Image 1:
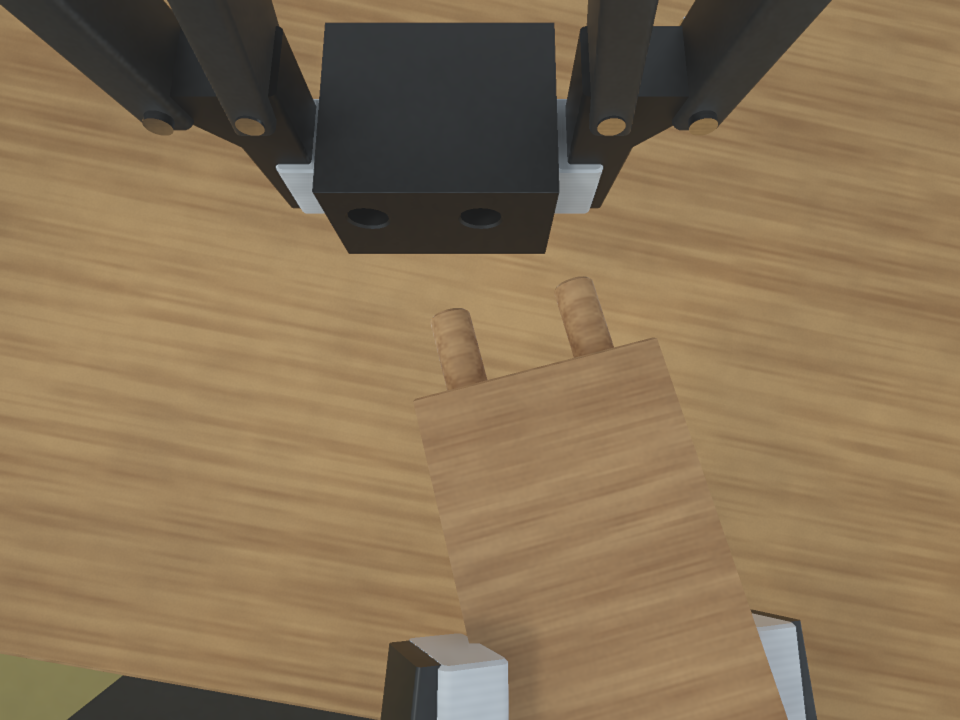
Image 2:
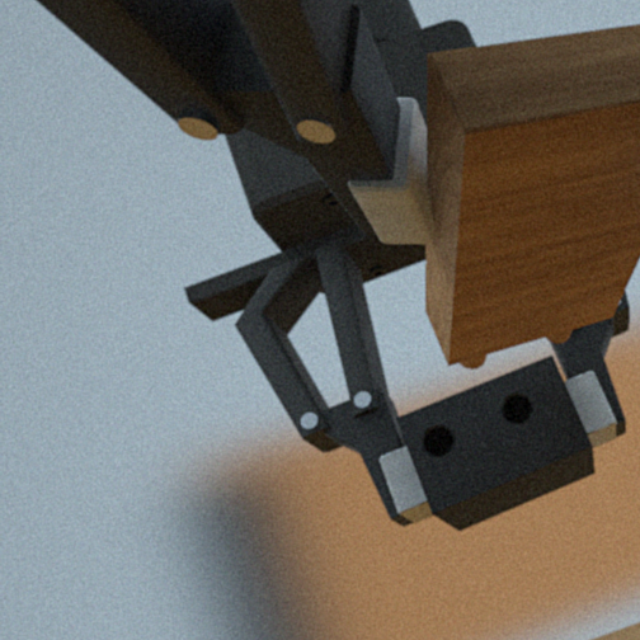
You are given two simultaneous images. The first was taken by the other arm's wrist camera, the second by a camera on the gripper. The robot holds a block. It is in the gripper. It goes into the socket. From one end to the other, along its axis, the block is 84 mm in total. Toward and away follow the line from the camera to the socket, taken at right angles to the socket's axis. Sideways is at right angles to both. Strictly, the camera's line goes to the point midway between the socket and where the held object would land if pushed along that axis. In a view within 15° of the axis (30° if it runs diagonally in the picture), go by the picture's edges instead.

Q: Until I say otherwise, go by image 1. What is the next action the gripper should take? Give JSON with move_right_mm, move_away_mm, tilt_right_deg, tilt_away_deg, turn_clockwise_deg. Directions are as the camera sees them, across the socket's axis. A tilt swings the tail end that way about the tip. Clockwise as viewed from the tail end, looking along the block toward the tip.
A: {"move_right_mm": -16.0, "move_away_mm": 9.8, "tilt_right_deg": -15, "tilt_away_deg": 2, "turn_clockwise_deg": 1}
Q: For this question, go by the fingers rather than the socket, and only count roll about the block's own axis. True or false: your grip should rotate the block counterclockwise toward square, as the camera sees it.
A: False
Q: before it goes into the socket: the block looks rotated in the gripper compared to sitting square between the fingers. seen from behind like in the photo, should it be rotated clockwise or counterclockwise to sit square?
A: clockwise
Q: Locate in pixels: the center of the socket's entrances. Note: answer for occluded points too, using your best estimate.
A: (424, 218)
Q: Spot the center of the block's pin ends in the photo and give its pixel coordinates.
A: (511, 298)
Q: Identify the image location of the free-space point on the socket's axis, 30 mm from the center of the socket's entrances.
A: (420, 369)
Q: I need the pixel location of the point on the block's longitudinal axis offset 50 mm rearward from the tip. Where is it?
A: (596, 598)
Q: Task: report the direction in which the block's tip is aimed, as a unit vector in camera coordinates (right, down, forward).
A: [-0.25, -0.94, 0.24]
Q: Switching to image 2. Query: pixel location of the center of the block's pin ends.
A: (514, 344)
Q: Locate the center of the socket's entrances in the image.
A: (477, 424)
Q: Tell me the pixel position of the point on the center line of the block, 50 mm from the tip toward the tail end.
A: (545, 217)
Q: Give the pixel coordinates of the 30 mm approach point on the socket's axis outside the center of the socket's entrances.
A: (455, 389)
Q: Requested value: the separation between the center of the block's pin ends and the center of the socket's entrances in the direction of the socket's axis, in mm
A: 19.5 mm
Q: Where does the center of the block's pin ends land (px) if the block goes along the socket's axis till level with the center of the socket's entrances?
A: (523, 370)
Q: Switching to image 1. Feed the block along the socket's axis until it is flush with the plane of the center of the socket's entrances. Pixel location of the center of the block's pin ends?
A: (510, 196)
